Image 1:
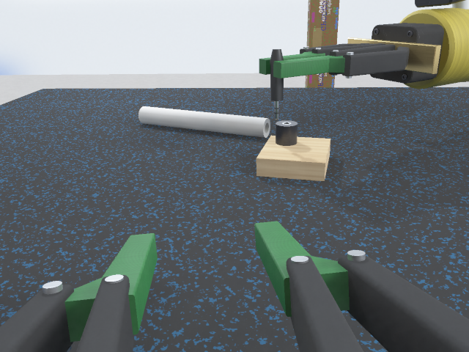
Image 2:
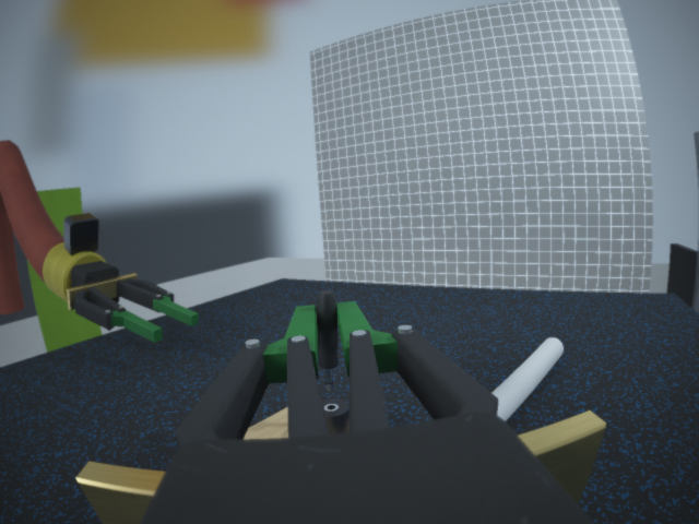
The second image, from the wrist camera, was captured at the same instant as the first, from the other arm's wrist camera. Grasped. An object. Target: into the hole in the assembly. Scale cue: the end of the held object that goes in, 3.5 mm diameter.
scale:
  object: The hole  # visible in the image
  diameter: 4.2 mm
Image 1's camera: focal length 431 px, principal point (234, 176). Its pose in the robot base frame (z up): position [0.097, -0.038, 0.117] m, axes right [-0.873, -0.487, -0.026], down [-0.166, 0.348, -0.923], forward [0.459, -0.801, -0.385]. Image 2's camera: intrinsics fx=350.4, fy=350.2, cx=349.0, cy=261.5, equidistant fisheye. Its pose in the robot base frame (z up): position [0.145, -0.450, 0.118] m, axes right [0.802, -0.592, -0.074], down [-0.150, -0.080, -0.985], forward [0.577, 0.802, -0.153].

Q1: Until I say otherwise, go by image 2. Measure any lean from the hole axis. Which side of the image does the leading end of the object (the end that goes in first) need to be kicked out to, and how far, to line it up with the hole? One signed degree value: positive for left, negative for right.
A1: -3°
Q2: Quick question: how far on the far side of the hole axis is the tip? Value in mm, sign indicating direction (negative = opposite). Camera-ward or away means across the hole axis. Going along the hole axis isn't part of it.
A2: +8.9
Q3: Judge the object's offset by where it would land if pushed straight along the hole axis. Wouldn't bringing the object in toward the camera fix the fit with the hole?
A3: Yes
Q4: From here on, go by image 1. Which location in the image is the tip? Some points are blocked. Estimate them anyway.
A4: (276, 119)
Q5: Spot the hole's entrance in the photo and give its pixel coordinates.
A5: (286, 123)
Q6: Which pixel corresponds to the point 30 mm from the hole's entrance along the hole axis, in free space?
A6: (287, 82)
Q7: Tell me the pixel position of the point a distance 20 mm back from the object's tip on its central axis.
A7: (276, 91)
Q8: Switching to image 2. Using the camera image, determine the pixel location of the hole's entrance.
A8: (331, 407)
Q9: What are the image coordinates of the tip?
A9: (329, 389)
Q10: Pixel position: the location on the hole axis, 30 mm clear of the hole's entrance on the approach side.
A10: (324, 349)
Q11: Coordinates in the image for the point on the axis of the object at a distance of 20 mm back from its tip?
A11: (328, 353)
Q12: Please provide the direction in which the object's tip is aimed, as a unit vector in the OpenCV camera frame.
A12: [0.01, 0.98, 0.18]
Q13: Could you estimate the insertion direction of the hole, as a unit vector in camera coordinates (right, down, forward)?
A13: [0.07, 0.99, 0.15]
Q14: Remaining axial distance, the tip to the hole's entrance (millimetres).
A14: 4.6 mm
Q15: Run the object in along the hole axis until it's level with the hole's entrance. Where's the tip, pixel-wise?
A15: (330, 397)
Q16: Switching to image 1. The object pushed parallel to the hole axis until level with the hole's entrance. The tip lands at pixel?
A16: (276, 125)
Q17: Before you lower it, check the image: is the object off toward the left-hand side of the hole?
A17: Yes
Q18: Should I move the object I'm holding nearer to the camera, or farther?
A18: I should move it farther.
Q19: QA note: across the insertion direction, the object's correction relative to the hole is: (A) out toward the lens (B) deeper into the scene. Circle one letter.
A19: B
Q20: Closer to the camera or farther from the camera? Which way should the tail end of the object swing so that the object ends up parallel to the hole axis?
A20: closer
